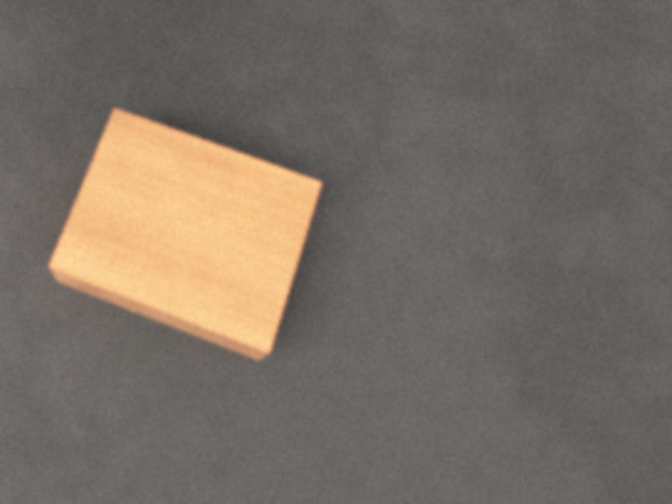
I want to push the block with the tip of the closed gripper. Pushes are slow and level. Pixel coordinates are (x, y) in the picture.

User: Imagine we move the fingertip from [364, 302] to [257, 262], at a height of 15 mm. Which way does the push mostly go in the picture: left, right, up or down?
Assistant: left

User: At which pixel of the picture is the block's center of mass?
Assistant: [186, 233]

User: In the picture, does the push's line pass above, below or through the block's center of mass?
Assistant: Through it

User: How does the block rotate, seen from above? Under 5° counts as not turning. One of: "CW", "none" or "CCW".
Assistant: none
